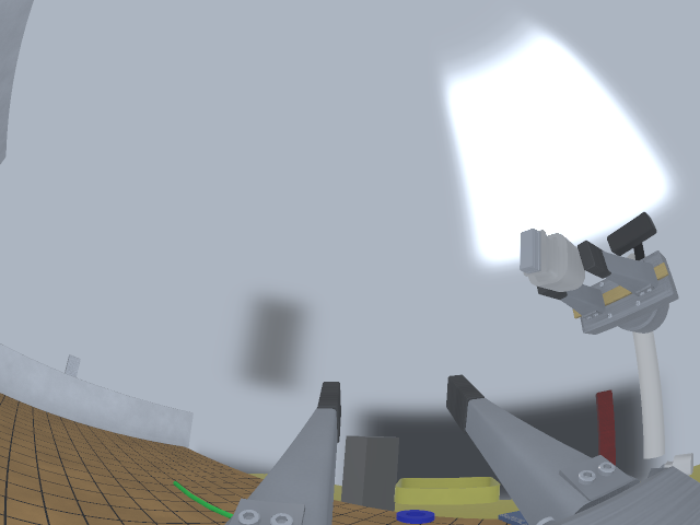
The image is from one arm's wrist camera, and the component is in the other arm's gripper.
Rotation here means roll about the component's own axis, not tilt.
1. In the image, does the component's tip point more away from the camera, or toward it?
toward

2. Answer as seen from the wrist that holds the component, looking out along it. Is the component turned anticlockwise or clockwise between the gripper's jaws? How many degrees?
14.3° anticlockwise

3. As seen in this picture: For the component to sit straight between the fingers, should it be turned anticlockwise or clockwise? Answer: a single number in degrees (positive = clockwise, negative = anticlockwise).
-14.3

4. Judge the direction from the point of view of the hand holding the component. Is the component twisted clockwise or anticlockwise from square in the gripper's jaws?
anticlockwise
